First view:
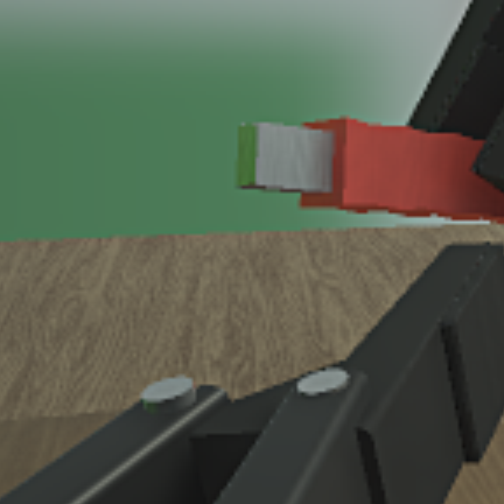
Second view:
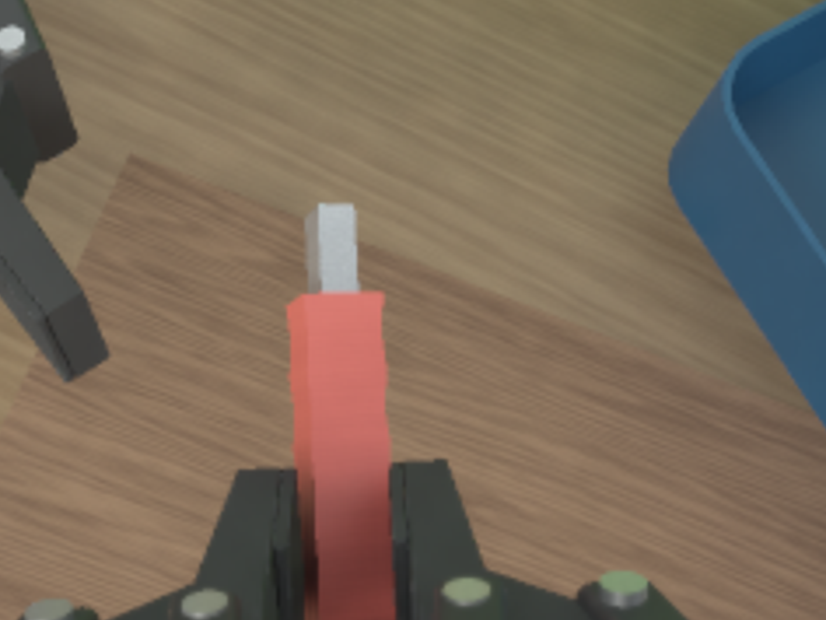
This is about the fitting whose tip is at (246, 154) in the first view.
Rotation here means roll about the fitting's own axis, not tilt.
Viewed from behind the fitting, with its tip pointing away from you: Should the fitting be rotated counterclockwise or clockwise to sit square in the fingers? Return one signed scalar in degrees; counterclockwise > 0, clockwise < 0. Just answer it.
14
